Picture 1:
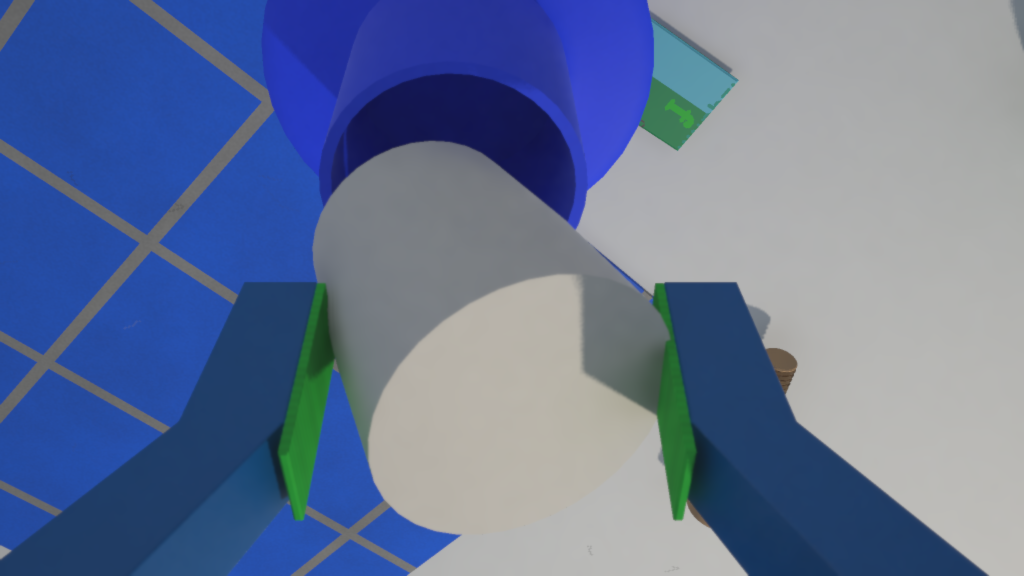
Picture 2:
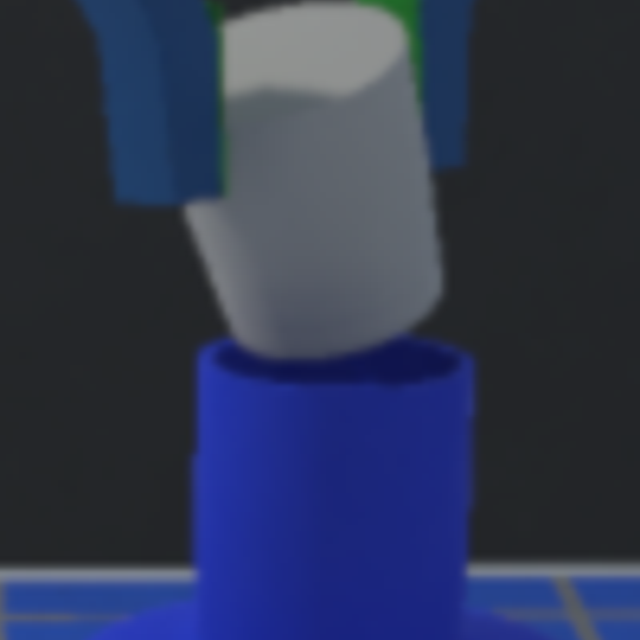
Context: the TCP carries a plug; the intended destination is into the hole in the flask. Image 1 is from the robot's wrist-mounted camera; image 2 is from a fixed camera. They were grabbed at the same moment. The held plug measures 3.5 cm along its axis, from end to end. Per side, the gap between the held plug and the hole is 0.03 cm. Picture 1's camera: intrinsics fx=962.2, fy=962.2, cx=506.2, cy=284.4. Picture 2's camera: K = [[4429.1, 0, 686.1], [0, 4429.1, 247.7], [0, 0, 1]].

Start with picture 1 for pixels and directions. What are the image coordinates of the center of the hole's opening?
(453, 188)

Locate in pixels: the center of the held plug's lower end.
(419, 239)

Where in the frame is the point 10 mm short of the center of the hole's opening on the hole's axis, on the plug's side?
(452, 228)

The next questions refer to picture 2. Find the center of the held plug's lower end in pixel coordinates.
(337, 304)

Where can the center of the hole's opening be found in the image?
(336, 359)

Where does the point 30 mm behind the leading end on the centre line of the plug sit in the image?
(285, 99)

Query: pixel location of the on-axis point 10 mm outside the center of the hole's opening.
(338, 283)

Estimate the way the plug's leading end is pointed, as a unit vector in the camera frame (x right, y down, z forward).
[0.18, 0.87, 0.46]

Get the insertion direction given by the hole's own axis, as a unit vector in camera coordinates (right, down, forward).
[-0.04, 0.98, 0.19]

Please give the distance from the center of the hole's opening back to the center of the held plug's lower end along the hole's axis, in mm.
6.0 mm

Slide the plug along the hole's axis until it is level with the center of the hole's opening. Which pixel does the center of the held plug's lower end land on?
(335, 349)

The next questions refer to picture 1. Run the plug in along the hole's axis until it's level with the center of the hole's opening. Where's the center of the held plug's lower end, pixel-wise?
(421, 215)

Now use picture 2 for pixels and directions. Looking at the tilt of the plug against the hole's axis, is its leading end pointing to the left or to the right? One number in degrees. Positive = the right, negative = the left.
13.9

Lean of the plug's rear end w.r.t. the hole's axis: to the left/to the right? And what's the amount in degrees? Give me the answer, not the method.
left, 13.9°

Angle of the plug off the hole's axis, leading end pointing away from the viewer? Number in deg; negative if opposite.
16.0

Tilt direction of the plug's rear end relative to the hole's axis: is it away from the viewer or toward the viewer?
toward

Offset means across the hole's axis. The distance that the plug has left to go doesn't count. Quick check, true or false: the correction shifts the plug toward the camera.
True
